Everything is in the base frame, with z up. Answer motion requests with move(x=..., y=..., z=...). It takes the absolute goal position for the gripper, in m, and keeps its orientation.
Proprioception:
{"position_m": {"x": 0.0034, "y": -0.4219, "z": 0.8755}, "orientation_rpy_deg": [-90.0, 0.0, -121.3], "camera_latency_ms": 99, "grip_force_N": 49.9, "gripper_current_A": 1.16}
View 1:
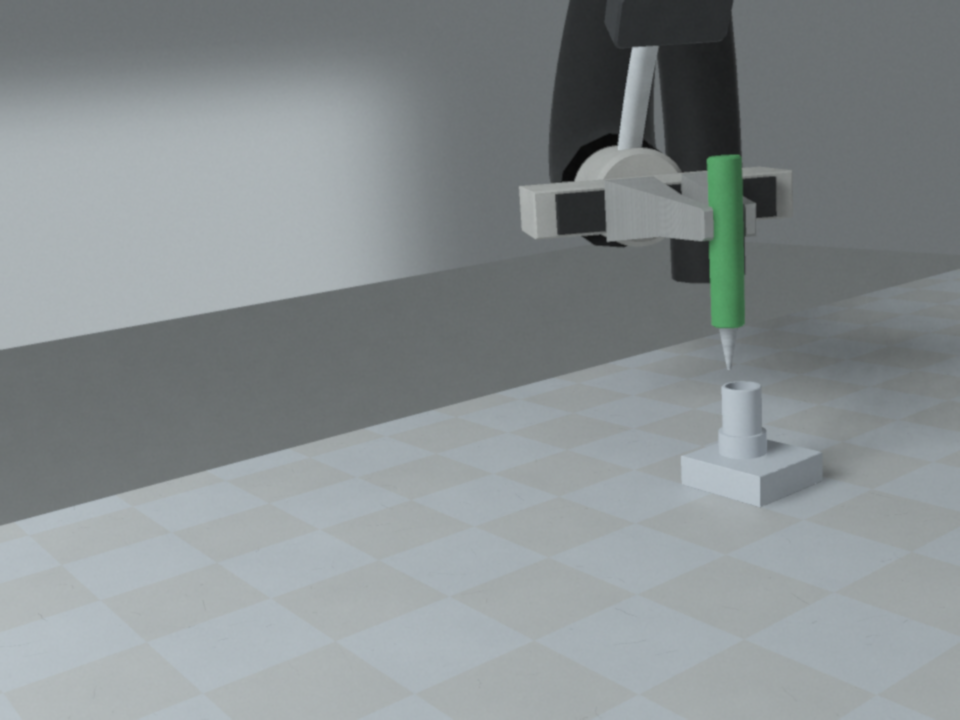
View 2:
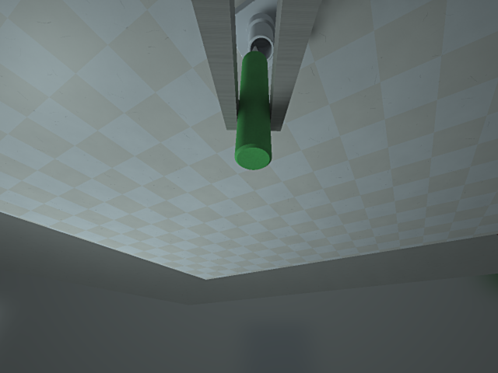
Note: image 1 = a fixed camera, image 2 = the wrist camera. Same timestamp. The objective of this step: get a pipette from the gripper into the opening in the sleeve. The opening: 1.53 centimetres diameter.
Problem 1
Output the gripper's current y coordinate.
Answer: -0.4219
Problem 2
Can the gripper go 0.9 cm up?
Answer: move(x=0.0034, y=-0.4219, z=0.8845)
